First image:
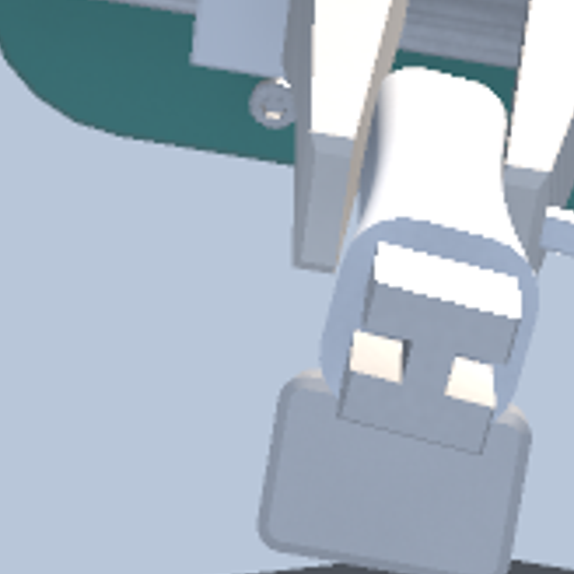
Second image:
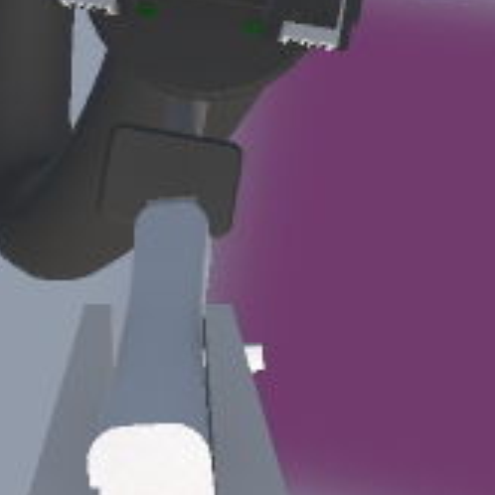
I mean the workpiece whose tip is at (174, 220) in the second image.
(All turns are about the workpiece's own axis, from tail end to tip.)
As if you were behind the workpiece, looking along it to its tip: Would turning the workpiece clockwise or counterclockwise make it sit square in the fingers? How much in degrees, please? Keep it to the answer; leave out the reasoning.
6° clockwise
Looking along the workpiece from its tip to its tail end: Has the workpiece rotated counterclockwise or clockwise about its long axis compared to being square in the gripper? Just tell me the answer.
clockwise
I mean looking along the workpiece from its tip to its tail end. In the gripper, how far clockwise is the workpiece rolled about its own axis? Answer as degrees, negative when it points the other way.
+6
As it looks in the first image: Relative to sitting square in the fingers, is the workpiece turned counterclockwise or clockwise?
clockwise
